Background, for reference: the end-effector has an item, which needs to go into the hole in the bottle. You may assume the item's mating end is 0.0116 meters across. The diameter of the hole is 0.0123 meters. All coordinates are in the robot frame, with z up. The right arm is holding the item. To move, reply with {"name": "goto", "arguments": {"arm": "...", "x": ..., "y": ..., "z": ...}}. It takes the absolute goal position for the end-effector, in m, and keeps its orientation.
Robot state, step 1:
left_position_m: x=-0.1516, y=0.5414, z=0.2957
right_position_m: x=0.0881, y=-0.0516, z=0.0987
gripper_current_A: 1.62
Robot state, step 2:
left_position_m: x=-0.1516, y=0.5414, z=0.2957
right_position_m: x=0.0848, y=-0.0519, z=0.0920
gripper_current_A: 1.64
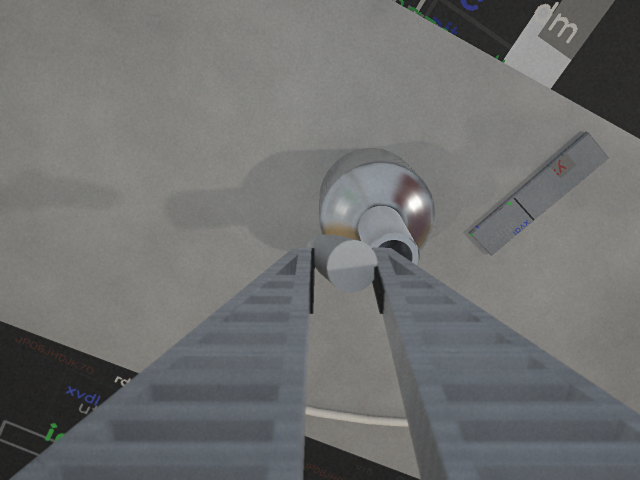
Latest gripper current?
1.64 A
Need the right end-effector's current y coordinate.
-0.0519 m
